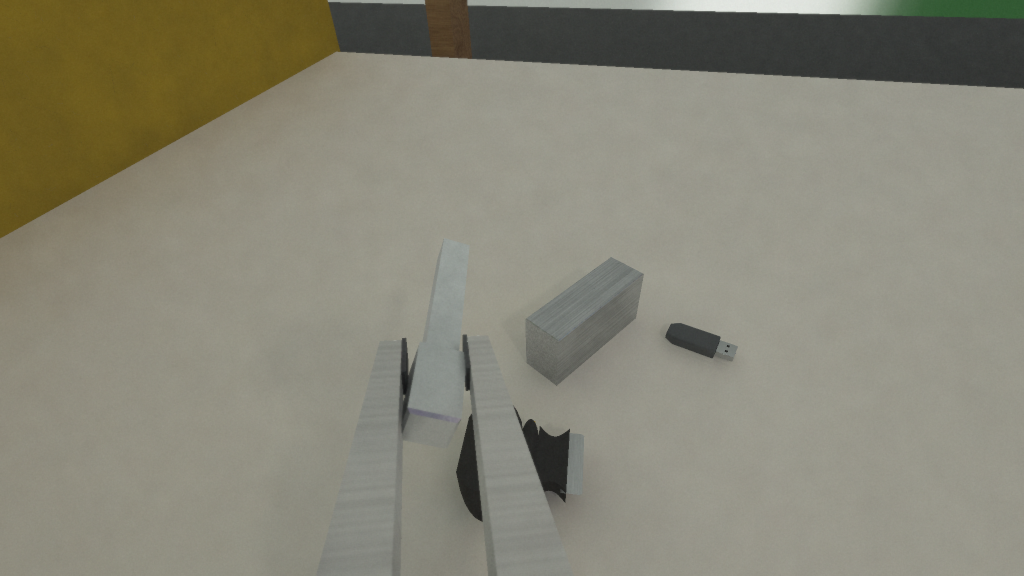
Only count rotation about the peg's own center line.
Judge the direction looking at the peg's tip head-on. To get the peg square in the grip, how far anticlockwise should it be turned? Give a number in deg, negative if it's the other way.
-16
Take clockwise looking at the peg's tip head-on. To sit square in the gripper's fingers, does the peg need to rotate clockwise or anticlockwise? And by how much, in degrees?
clockwise, 16°
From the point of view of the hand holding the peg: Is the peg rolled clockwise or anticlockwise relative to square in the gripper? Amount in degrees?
clockwise, 16°
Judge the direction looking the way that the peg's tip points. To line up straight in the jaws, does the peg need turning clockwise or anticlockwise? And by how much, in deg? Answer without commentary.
anticlockwise, 16°
